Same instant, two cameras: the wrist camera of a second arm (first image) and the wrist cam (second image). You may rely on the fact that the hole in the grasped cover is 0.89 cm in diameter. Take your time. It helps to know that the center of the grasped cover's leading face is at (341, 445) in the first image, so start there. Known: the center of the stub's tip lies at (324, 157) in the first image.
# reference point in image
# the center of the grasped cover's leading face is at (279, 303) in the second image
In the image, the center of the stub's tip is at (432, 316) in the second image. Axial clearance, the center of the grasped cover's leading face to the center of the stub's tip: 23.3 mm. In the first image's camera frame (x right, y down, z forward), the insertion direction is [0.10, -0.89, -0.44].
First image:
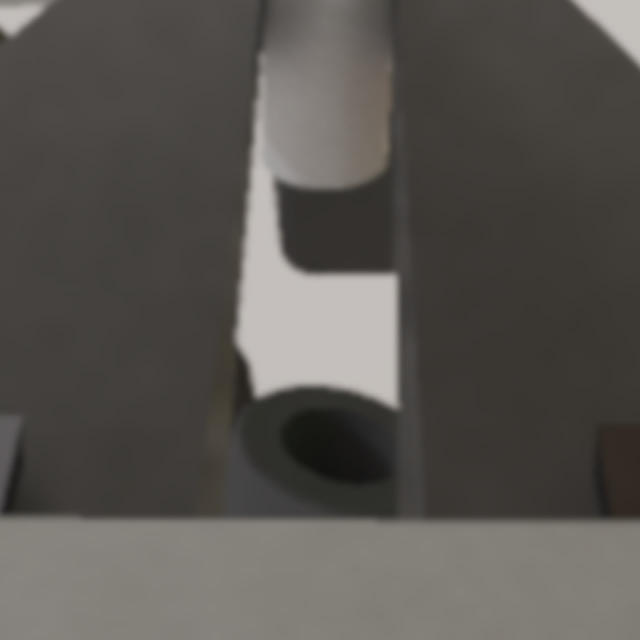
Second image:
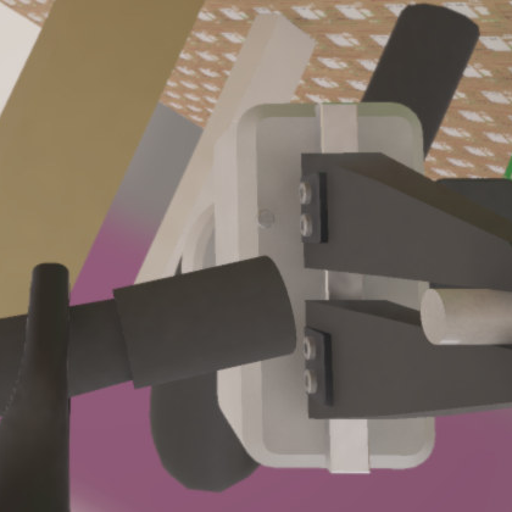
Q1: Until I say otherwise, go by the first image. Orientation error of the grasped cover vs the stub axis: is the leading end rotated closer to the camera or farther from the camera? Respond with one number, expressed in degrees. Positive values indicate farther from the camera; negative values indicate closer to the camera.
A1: 0
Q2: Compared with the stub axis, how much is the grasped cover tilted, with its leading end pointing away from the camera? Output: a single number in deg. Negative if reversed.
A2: 0
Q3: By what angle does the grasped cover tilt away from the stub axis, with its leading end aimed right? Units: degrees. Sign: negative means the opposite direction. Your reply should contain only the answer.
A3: 12
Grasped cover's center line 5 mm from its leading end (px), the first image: (324, 501)
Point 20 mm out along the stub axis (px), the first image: (315, 405)
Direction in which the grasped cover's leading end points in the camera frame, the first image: [0.30, -0.87, -0.39]
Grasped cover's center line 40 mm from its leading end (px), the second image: (22, 361)
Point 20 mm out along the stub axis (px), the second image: (301, 316)
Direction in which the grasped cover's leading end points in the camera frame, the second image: [0.98, -0.22, 0.02]
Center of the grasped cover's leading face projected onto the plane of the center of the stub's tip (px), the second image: (431, 303)
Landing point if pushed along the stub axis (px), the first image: (353, 158)
